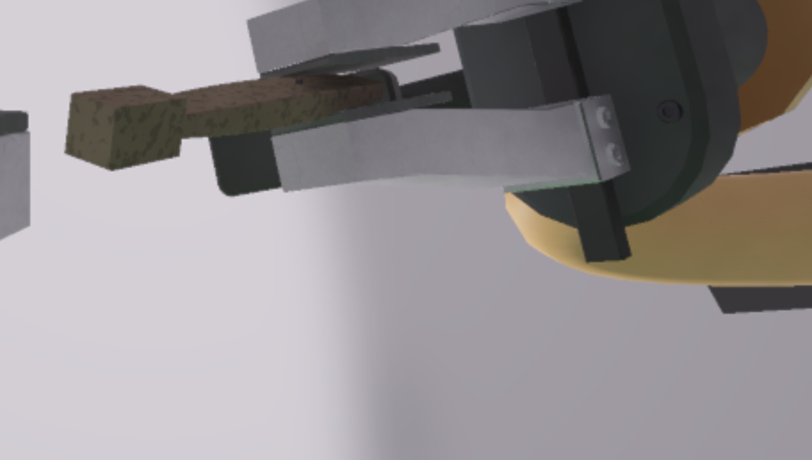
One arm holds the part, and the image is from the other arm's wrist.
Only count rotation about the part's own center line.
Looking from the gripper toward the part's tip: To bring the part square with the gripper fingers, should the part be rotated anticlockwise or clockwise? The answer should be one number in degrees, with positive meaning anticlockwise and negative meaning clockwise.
-24
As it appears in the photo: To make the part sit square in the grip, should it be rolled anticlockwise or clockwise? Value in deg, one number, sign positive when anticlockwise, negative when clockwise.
24
